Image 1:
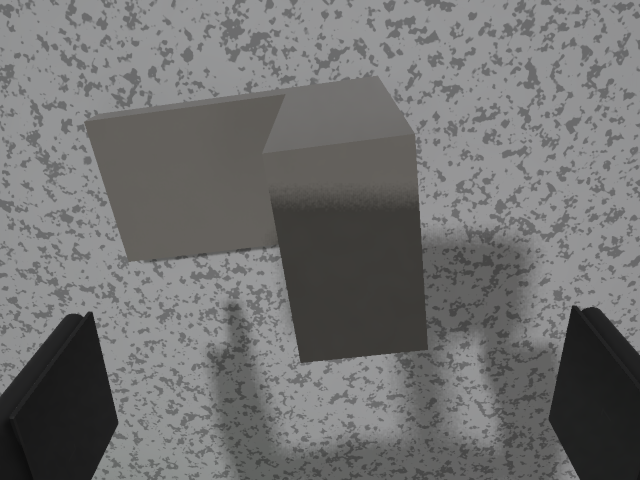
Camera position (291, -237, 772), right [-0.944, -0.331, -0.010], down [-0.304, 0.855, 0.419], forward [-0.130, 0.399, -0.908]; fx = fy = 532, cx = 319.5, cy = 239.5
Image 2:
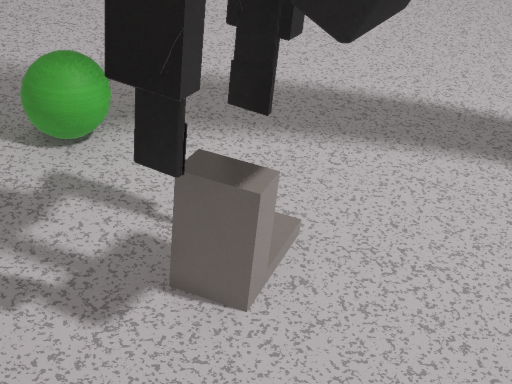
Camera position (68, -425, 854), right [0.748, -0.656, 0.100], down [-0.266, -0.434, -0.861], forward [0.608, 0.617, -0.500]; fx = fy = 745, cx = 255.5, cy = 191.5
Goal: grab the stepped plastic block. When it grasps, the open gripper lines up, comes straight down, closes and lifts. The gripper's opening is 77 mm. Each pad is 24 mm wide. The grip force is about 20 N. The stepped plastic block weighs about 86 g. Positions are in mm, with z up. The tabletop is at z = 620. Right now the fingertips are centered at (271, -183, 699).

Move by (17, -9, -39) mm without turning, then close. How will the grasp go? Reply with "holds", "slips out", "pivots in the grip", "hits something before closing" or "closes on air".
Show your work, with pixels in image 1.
Open fingertips: (102, 209) and (443, 203)
Their height above the table: 40 mm
Way in: clear.
The fingers overlap it by 27 mm from their tips.
Width at the pads: 24 mm
Once gripped, the pads press on it head-on.
Weight: about 86 g
Center of mass: (305, 190), 10 mm horizontally from the middle of where it's gripped
The pads can hold that.
Answer: holds

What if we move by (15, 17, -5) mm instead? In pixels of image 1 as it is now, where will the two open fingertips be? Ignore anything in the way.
(22, 401) and (430, 397)

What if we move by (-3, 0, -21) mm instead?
(158, 307) and (529, 303)

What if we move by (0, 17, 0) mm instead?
(89, 440) and (509, 436)

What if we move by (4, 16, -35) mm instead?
(131, 323) and (449, 319)
